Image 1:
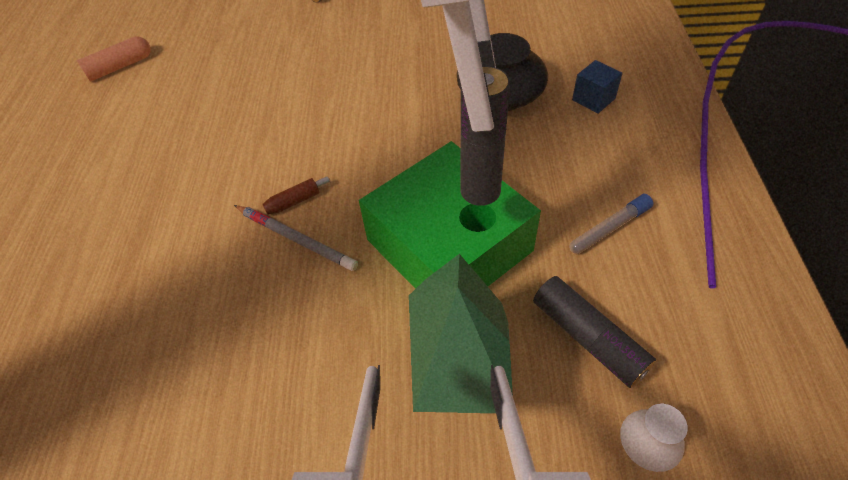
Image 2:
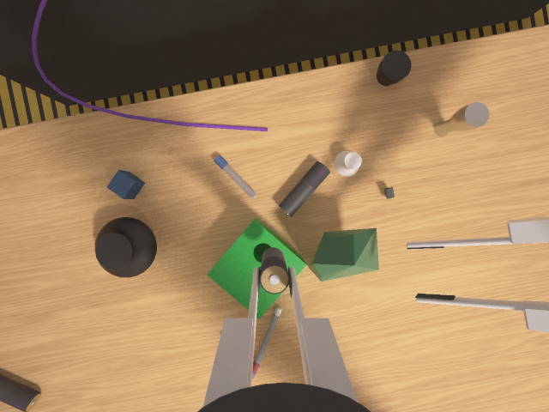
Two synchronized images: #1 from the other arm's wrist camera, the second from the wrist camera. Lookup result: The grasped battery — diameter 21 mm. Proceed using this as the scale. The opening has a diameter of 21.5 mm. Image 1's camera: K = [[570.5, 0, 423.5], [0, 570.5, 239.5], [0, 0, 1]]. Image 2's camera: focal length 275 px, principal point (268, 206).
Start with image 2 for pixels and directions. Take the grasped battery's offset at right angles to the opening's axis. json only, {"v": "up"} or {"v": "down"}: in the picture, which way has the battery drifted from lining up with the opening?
{"v": "up"}
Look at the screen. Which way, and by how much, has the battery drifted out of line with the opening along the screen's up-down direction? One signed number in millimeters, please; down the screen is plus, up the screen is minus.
-2 mm
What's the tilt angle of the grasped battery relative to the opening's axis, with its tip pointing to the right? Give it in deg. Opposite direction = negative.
0
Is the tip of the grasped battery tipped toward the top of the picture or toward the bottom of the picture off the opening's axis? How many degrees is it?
0°
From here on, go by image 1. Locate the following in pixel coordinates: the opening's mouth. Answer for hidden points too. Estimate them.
(477, 217)
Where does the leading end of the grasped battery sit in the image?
(480, 190)
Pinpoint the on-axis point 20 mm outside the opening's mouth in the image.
(478, 194)
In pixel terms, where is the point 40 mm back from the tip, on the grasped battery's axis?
(483, 133)
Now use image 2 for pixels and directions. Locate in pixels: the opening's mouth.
(263, 253)
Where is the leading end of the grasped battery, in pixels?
(273, 258)
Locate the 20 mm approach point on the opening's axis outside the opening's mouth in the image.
(262, 256)
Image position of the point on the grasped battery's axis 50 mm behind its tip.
(274, 272)
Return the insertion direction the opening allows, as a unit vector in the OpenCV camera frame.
[0.00, -0.02, 1.00]
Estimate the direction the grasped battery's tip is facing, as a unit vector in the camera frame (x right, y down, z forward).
[0.00, -0.02, 1.00]
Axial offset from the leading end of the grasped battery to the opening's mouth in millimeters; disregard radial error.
35 mm
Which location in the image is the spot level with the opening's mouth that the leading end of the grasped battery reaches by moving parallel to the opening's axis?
(272, 251)
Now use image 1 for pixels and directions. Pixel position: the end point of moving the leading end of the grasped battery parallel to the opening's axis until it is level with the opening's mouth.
(478, 231)
